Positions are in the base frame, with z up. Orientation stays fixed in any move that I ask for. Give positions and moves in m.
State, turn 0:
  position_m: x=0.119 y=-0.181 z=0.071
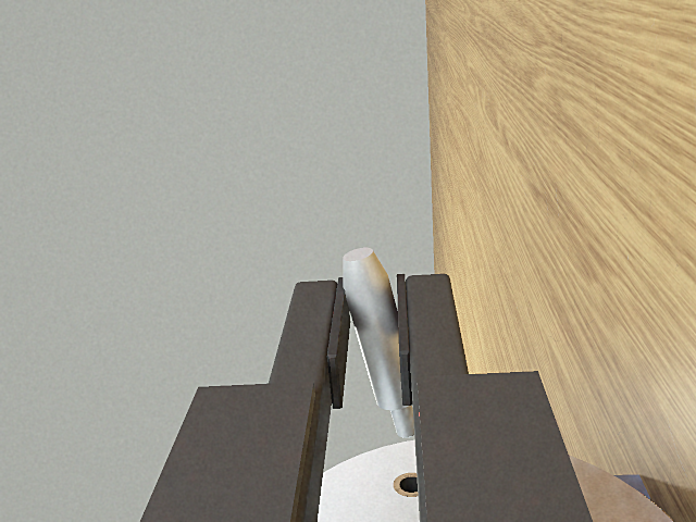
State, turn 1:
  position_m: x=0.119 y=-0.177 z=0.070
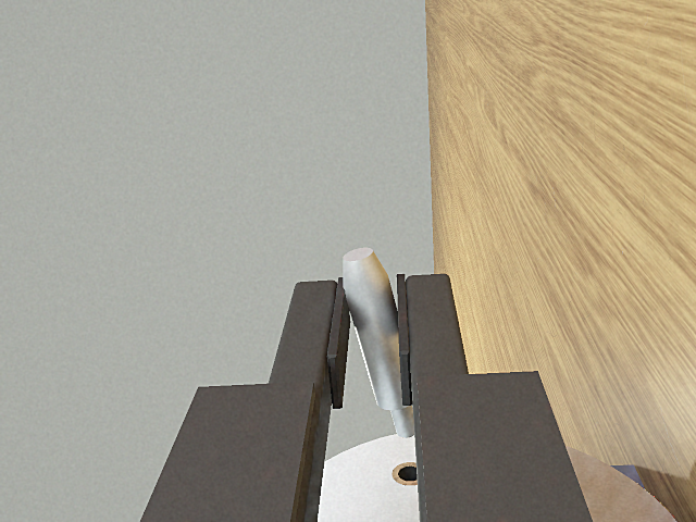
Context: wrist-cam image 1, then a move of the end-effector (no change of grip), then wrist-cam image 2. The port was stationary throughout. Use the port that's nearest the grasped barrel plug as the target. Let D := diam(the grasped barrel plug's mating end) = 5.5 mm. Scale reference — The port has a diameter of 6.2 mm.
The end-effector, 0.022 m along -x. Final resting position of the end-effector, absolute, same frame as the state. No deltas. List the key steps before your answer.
Now at x=0.119 y=-0.177 z=0.070
Move by x=-0.022 y=0.000 z=0.000
x: 0.119 - 0.022 = 0.097
y: -0.177 + 0.000 = -0.177
z: 0.070 + 0.000 = 0.070
=> x=0.097 y=-0.177 z=0.070
